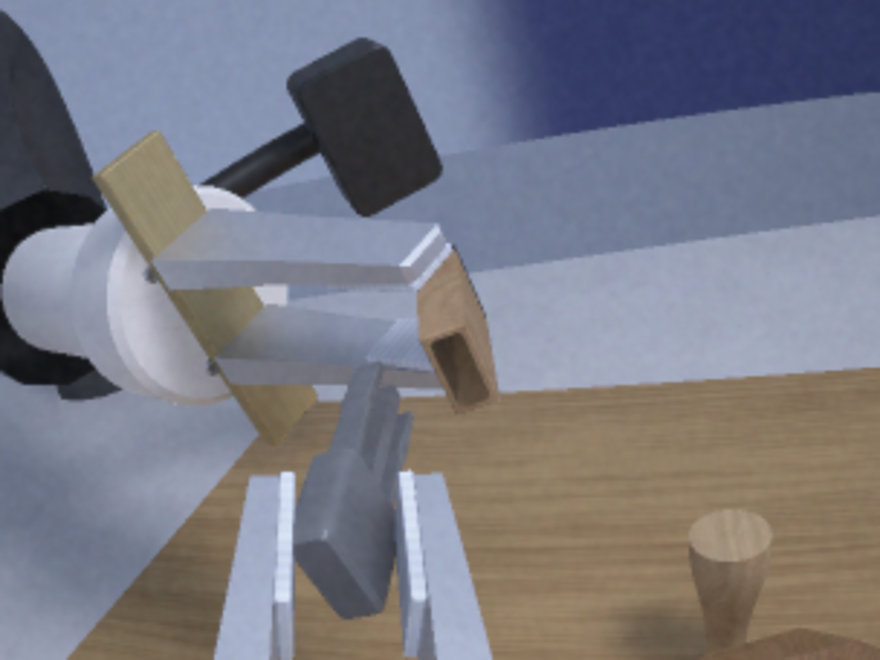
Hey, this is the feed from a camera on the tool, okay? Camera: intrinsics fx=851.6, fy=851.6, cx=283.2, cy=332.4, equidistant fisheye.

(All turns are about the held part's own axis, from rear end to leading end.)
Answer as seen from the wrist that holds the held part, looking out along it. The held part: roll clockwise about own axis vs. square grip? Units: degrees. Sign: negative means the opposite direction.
-29
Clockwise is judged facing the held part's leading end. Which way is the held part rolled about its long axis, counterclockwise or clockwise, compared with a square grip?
clockwise
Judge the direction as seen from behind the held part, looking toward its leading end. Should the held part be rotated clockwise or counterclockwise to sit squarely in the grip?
clockwise
